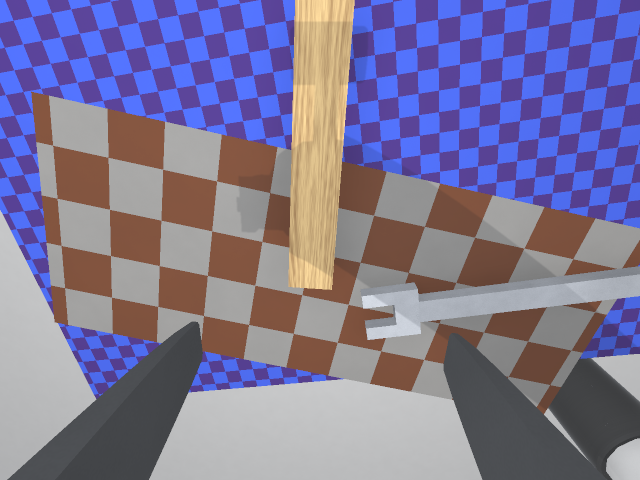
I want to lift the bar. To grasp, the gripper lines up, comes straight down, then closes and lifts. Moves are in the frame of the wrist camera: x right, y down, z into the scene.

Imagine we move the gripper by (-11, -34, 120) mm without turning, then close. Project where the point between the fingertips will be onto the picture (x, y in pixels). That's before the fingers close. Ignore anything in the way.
(307, 252)

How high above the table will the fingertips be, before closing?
36 mm

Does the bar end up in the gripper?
No
